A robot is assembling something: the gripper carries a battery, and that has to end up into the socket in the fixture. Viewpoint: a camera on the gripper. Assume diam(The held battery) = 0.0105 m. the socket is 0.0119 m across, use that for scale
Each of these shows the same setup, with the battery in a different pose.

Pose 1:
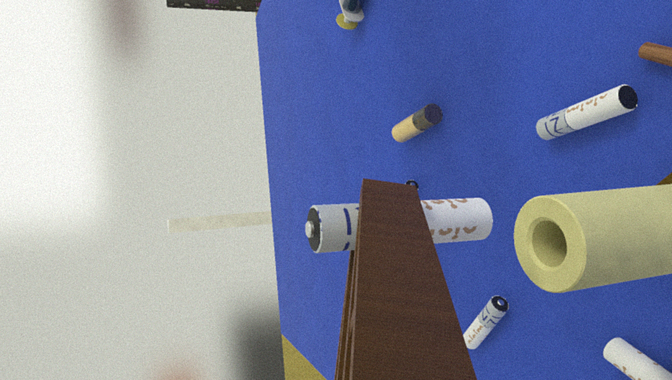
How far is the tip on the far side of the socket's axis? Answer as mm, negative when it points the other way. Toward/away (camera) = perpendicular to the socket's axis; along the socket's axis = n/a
3

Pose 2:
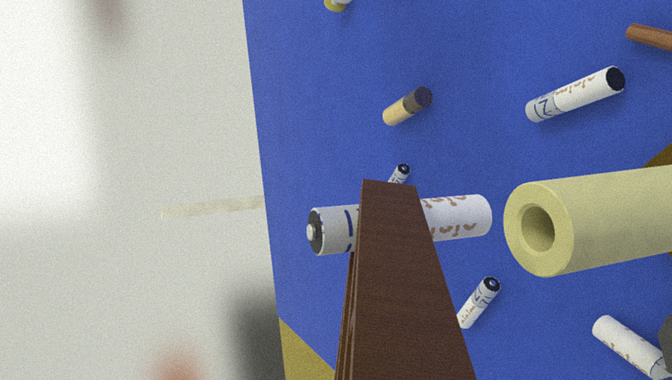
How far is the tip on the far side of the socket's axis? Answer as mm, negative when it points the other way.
2

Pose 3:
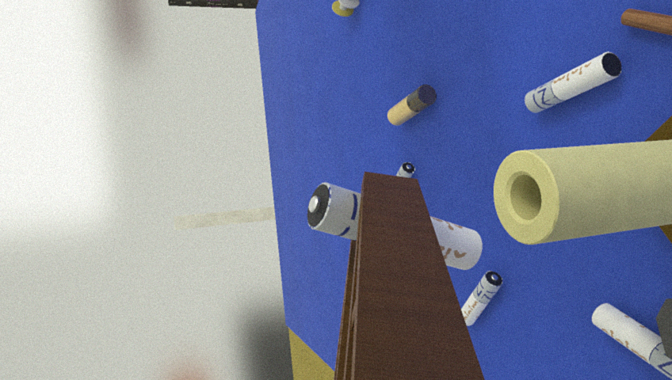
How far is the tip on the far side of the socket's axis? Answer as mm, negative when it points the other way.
5

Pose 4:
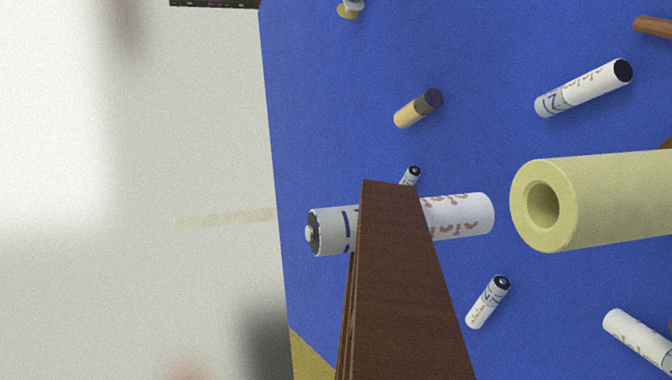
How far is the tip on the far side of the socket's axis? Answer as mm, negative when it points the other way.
0

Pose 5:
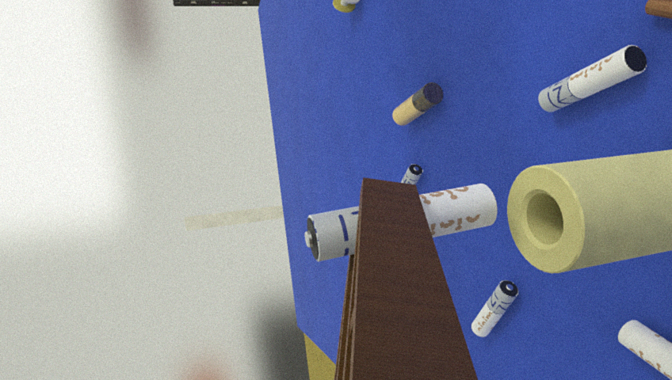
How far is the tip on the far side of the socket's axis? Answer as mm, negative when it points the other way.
10

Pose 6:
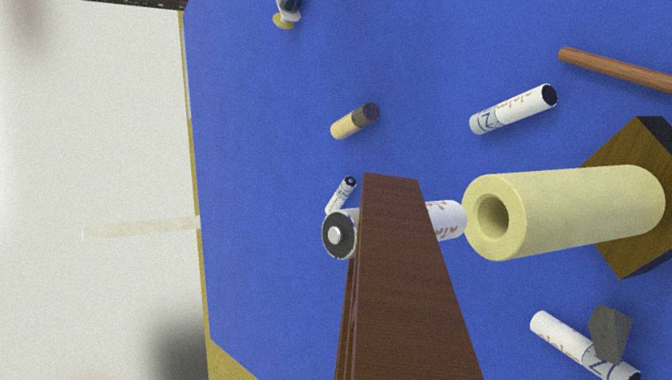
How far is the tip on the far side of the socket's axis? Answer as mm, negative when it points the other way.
2

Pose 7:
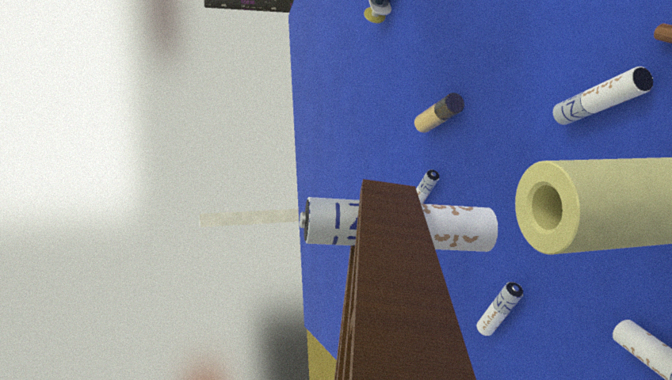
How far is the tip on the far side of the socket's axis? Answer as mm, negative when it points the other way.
-5

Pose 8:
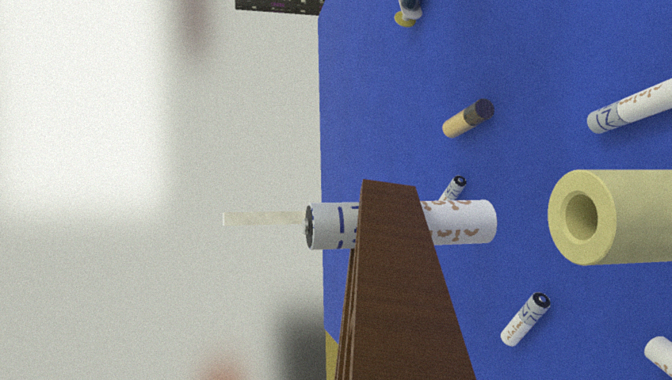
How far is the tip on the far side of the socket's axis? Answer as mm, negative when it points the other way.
-1
